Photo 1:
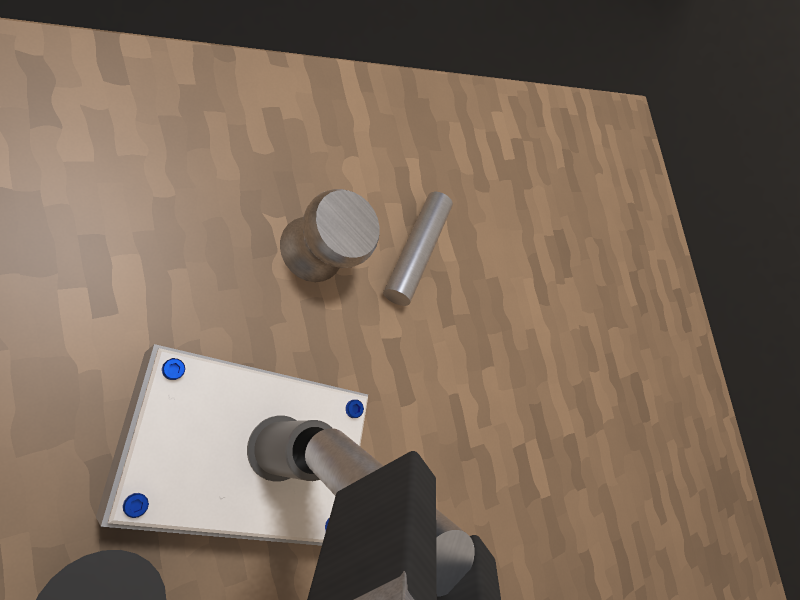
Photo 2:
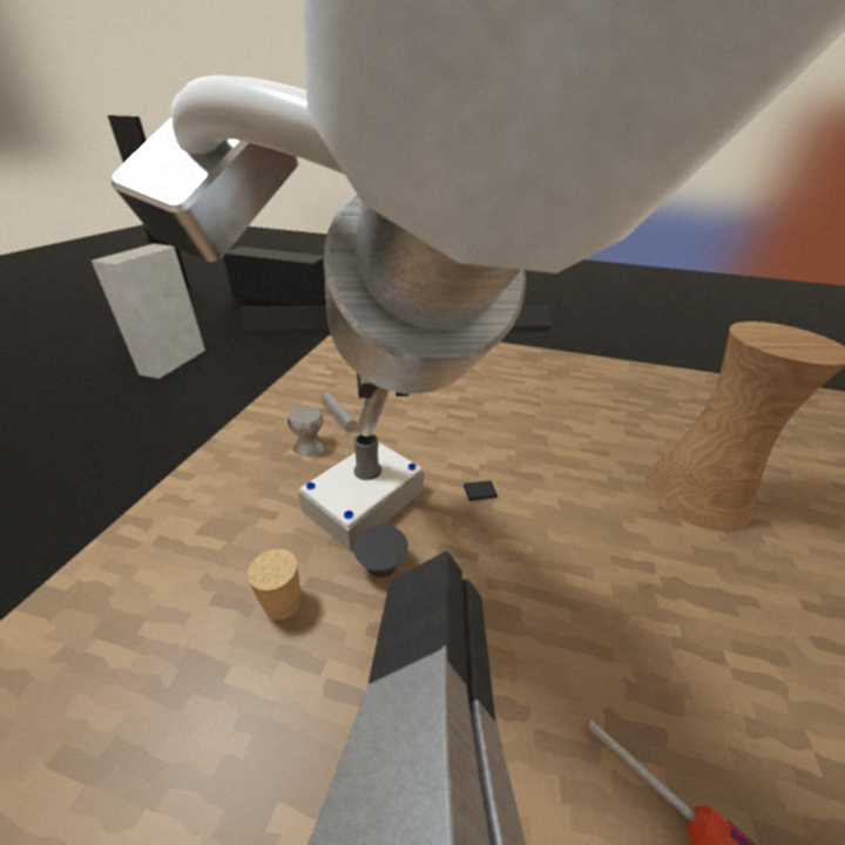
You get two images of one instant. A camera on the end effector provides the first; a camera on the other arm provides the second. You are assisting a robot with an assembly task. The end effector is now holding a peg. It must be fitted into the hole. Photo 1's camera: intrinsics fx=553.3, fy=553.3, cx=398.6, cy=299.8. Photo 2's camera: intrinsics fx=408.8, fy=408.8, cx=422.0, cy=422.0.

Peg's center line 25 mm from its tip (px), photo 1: (369, 490)
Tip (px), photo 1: (327, 451)
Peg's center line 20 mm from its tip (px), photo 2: (372, 408)
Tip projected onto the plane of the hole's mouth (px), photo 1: (314, 450)
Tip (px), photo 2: (365, 428)
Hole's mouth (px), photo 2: (365, 439)
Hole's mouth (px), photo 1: (314, 450)
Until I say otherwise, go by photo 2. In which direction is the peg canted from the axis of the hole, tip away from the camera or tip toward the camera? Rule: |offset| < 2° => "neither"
Away
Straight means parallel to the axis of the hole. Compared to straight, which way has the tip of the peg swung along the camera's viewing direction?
Away from the camera
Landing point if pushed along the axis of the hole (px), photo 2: (366, 439)
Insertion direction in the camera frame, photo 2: [-0.03, 0.81, 0.58]
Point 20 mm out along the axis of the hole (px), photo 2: (364, 415)
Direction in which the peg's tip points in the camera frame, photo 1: [-0.50, -0.13, 0.85]
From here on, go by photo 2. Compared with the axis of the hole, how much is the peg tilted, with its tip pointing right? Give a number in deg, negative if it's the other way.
-15
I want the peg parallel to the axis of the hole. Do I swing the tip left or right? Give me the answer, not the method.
Right
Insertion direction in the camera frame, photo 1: [-0.52, 0.20, 0.83]
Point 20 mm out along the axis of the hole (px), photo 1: (345, 452)
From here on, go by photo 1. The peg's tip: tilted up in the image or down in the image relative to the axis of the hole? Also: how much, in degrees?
Up, 19°
